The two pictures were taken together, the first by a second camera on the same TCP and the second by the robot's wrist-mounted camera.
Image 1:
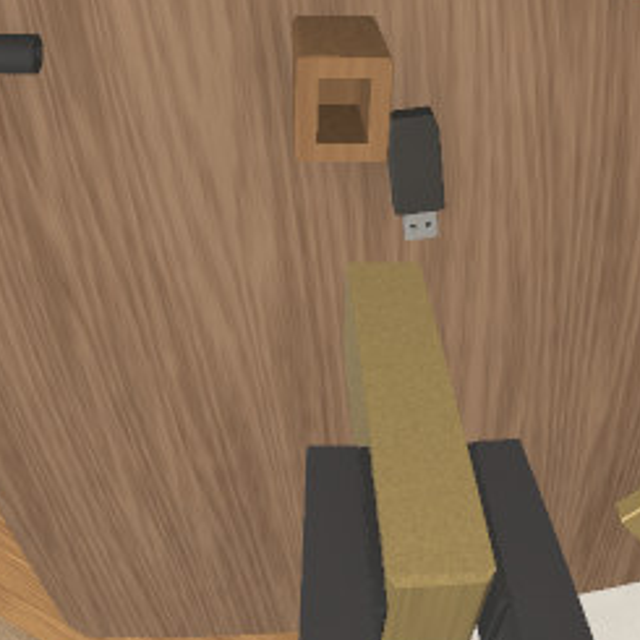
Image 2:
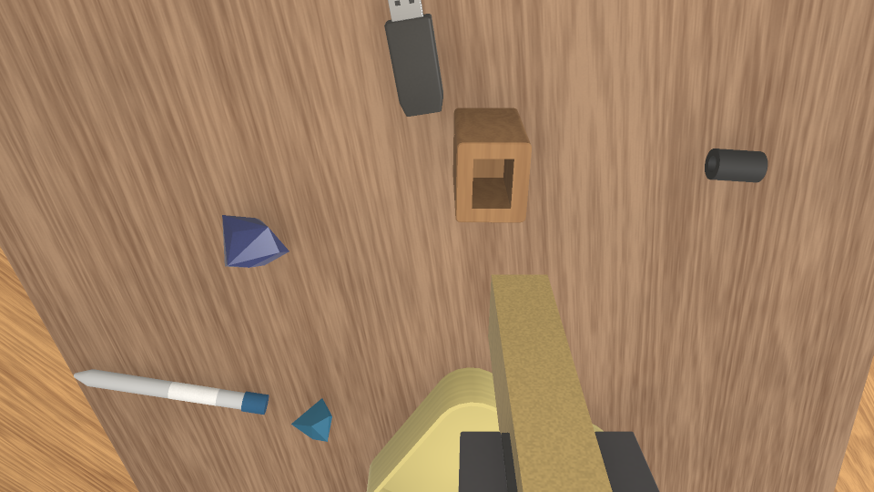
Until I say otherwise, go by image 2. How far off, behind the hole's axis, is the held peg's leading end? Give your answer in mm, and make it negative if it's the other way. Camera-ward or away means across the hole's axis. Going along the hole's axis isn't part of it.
-4.4
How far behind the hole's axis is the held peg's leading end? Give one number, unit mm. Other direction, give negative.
-4.4
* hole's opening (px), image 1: [343, 111]
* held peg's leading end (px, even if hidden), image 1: [379, 299]
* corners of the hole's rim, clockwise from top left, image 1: [318, 77], [371, 78], [367, 144], [316, 143]
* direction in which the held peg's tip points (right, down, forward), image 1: [0.00, -0.49, 0.87]
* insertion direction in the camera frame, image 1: [0.00, -0.49, 0.87]
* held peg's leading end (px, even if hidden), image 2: [516, 304]
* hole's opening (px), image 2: [492, 184]
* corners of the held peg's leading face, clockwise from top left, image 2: [495, 276], [542, 276], [536, 330], [492, 330]
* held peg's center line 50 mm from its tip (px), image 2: [549, 471]
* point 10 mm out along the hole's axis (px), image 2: [494, 195]
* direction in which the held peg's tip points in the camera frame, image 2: [0.00, -0.49, 0.87]
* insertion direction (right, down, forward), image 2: [0.00, -0.49, 0.87]
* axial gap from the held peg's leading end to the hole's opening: 82.0 mm
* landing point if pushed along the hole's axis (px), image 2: [490, 173]
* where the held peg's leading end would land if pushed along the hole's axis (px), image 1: [346, 125]
